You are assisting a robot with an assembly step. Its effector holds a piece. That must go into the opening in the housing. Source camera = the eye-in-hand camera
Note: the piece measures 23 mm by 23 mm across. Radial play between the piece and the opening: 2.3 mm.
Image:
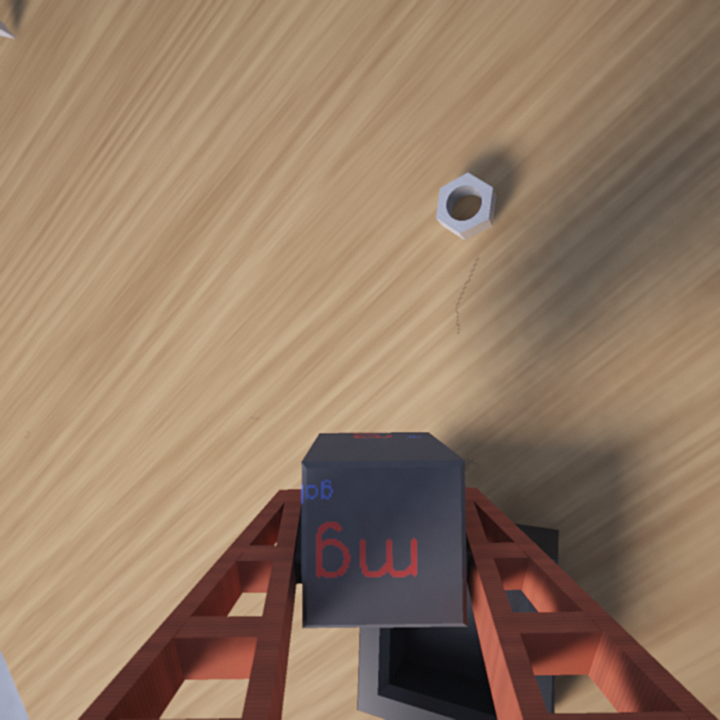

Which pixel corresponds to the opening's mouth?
(448, 641)
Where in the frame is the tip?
(374, 486)
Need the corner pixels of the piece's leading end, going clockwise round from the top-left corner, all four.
(323, 436), (424, 435), (425, 537), (323, 538)
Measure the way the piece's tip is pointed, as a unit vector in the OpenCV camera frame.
[-0.01, 0.03, 1.00]
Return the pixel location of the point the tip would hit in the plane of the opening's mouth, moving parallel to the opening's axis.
(385, 480)
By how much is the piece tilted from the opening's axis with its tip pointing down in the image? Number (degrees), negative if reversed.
0
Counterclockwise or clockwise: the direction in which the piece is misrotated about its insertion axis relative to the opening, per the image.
counterclockwise
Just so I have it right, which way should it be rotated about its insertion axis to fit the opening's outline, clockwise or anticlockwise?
Clockwise
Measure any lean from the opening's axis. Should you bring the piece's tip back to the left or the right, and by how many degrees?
The right, 24°
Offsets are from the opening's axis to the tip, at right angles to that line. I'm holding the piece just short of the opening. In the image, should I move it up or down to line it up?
down
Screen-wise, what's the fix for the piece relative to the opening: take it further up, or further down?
Take it further down on the screen.
